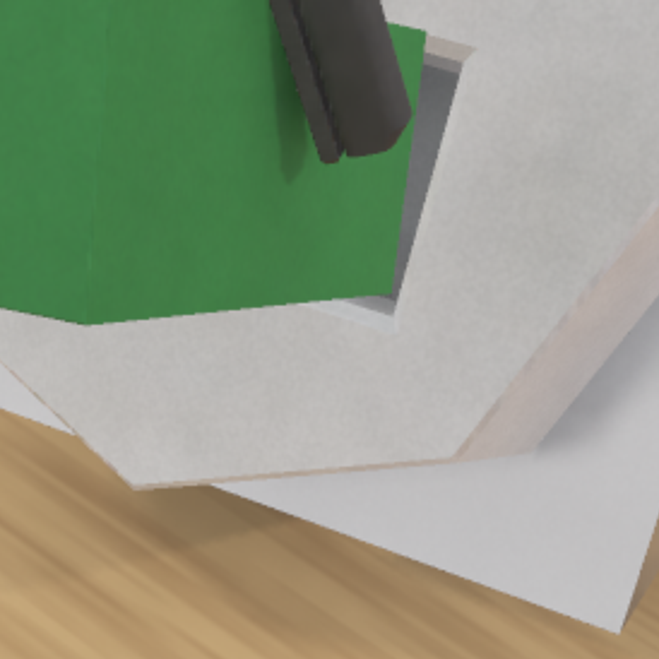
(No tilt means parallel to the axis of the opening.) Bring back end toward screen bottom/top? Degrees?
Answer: Toward screen top, 5°

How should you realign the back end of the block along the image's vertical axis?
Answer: Tilt it up

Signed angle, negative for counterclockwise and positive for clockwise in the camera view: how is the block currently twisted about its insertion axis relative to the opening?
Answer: -7°

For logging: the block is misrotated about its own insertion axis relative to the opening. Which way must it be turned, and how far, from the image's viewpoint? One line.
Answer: clockwise 7 degrees

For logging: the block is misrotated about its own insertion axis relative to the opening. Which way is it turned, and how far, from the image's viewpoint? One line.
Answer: counterclockwise 7 degrees

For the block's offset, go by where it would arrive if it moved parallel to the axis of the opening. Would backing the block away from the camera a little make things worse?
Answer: No

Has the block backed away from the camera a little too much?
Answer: No

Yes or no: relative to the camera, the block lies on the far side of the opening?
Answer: No

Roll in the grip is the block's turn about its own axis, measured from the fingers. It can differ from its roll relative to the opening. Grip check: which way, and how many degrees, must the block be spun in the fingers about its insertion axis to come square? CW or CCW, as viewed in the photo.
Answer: CCW 17°

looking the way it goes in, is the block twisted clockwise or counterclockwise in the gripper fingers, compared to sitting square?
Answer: clockwise

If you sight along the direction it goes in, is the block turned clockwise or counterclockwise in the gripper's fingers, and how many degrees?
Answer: Clockwise, 17 degrees
